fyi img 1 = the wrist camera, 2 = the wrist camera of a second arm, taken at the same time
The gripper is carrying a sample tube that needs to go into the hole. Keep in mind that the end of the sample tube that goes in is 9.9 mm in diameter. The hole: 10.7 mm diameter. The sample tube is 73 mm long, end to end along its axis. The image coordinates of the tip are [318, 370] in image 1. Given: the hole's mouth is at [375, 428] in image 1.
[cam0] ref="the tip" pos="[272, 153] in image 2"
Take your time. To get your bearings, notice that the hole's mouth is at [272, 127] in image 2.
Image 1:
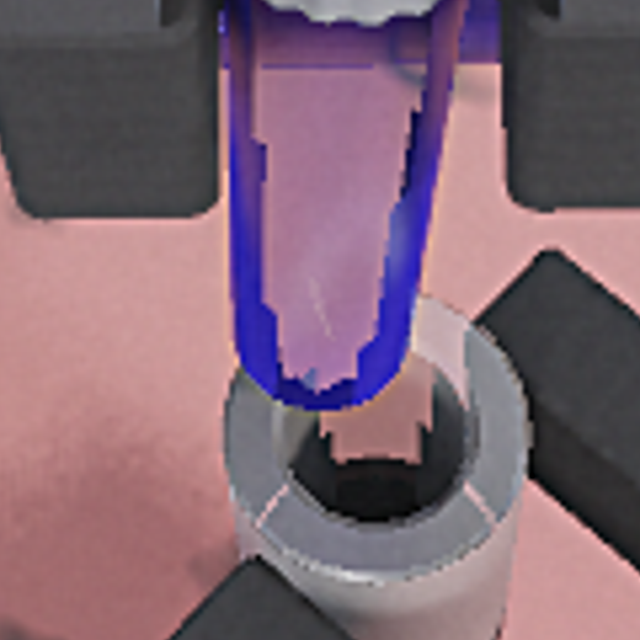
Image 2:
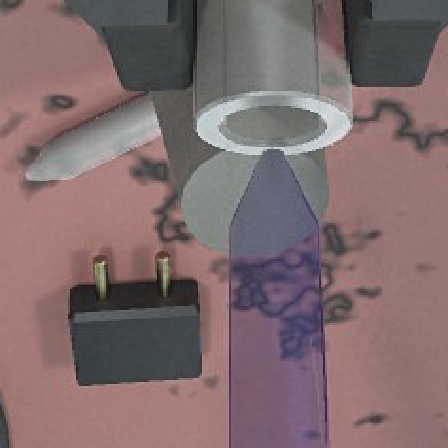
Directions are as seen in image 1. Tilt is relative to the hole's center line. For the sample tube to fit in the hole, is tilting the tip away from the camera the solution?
No
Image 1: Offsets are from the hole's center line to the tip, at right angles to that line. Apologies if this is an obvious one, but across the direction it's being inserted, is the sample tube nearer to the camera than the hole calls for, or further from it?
further
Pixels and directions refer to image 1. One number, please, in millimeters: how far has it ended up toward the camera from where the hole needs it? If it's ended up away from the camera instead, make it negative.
-3.2 mm
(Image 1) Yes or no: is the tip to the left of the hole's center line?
Yes
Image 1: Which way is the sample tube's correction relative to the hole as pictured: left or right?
Right
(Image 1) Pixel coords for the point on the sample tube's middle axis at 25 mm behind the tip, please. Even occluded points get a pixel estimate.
[328, 226]
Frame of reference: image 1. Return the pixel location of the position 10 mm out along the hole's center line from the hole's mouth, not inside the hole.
[374, 373]
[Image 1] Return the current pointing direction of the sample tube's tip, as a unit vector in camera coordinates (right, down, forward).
[0.02, 0.40, 0.92]
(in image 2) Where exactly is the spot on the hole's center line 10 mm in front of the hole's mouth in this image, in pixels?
[275, 214]
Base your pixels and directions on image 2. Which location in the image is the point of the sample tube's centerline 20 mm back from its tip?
[276, 329]
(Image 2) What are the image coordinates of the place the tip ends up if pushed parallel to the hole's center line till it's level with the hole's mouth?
[272, 142]
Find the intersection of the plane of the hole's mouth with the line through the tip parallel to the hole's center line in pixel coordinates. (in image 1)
[318, 377]
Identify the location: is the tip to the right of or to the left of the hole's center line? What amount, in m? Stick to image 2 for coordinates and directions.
0.0001 m left
